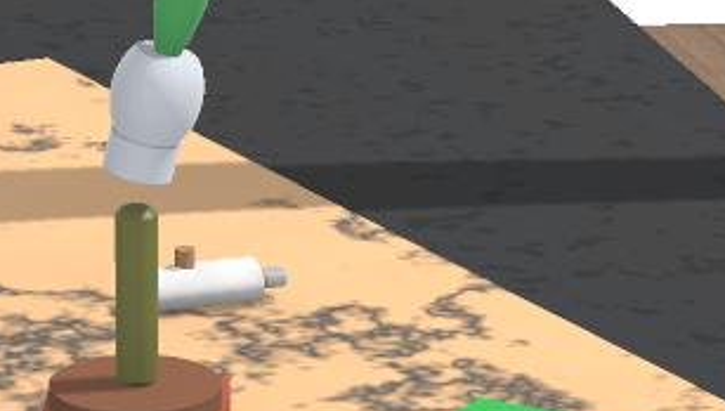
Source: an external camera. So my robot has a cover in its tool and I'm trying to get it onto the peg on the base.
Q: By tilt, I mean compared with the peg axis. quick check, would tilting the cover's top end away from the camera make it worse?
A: no

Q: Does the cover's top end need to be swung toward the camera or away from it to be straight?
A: The top end needs to be swung away from the camera.

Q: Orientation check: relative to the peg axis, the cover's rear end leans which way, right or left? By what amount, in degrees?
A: Right, 14 degrees

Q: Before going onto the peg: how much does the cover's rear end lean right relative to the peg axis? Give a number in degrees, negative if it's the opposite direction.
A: 14
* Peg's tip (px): (136, 207)
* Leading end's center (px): (136, 171)
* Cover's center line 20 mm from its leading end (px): (159, 82)
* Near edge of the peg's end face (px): (136, 211)
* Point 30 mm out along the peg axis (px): (135, 67)
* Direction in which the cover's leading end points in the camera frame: [-0.22, 0.87, 0.44]
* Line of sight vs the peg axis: 74 degrees
